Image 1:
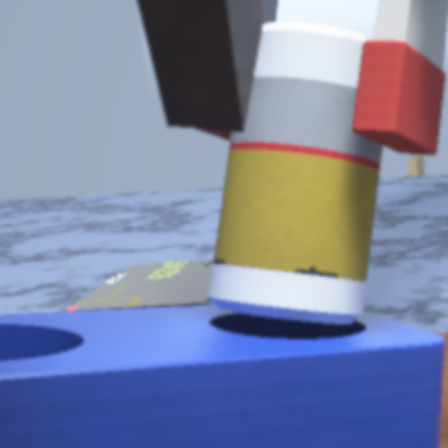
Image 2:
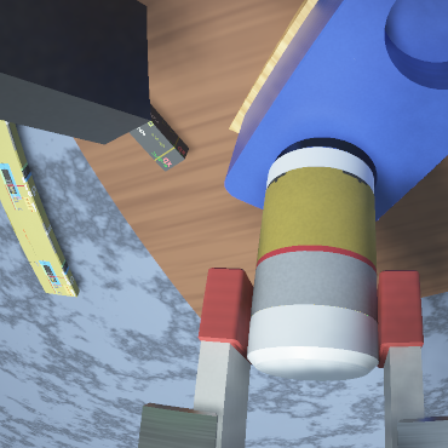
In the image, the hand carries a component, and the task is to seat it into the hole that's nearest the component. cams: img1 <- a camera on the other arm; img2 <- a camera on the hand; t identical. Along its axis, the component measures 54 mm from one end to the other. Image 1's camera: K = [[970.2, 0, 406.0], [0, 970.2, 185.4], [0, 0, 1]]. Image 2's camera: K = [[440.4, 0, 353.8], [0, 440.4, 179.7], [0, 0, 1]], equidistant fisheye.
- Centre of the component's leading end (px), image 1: [284, 315]
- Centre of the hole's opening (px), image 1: [288, 323]
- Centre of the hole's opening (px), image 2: [324, 178]
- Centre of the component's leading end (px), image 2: [321, 175]
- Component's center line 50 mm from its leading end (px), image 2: [313, 353]
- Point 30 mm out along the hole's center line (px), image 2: [319, 264]
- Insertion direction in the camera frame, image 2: [0.00, -0.71, 0.71]
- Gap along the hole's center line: 2.1 mm
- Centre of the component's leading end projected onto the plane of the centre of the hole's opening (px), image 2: [321, 170]
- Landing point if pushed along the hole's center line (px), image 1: [284, 326]
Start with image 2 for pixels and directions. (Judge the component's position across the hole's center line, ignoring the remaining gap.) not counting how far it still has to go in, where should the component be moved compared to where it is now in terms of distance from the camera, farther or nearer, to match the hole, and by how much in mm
farther, 2.9 mm
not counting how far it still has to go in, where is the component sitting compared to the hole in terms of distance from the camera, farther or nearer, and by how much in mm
nearer, 2.9 mm
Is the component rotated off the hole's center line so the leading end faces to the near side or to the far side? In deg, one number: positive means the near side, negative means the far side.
8.9
